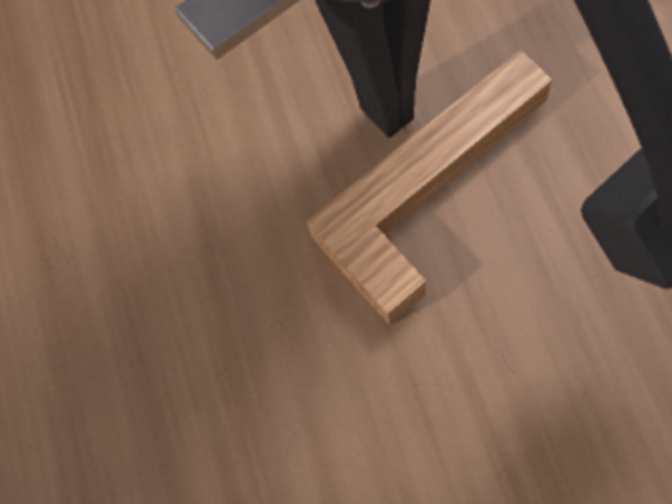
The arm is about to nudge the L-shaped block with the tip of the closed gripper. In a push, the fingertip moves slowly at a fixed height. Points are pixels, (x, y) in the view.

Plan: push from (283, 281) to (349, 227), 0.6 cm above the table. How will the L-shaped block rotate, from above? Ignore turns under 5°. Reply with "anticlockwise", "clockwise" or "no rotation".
no rotation
